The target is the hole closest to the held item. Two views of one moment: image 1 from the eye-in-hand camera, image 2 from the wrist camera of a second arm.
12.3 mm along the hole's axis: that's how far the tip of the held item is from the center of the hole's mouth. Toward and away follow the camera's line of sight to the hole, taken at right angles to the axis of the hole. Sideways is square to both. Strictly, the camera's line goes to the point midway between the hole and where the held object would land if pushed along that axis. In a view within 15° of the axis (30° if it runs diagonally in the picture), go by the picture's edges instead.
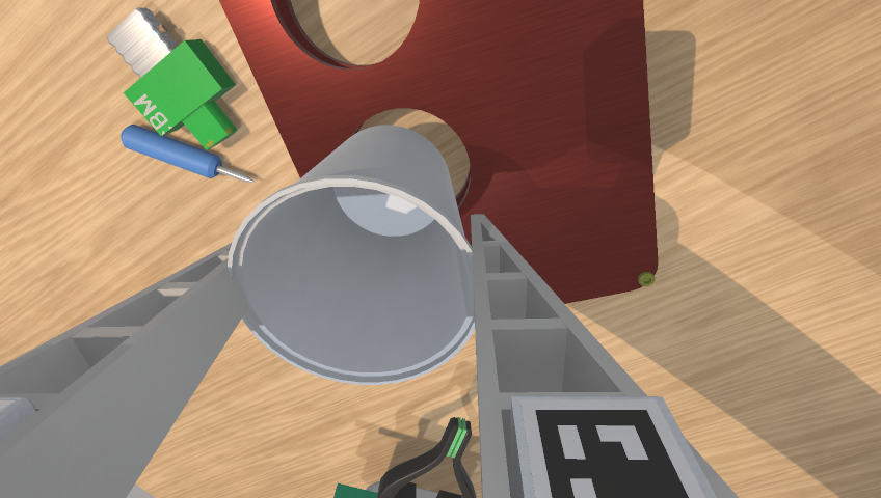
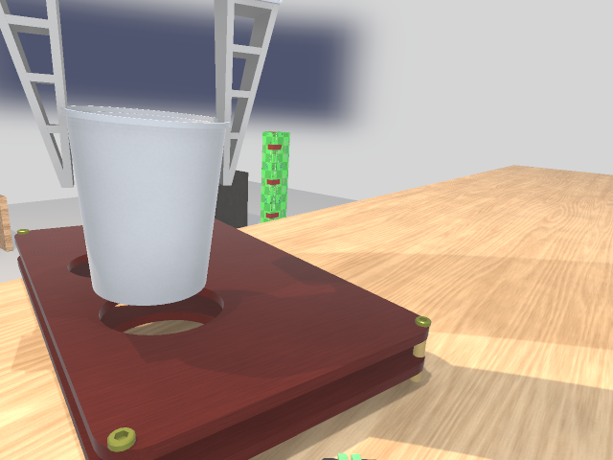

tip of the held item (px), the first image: [390, 185]
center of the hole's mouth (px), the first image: [406, 174]
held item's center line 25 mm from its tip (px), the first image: [381, 214]
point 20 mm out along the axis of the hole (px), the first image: [399, 192]
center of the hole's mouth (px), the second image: [164, 306]
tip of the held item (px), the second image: [151, 281]
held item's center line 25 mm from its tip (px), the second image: [151, 225]
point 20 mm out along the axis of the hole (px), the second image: [162, 263]
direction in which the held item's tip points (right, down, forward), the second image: [-0.10, 0.95, 0.30]
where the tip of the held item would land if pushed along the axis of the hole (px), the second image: [152, 307]
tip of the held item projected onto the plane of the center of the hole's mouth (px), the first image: [395, 174]
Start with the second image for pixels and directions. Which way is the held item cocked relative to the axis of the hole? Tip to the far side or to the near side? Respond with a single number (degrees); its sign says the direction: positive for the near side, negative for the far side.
-3
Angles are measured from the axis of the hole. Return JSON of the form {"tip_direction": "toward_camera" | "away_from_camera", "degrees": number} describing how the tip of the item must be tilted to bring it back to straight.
{"tip_direction": "toward_camera", "degrees": 3}
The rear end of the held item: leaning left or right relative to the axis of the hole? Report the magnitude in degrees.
2° right
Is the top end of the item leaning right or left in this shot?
Right.
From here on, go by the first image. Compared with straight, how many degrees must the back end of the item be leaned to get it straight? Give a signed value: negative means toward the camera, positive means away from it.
-2°
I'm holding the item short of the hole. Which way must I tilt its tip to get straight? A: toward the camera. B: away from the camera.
B
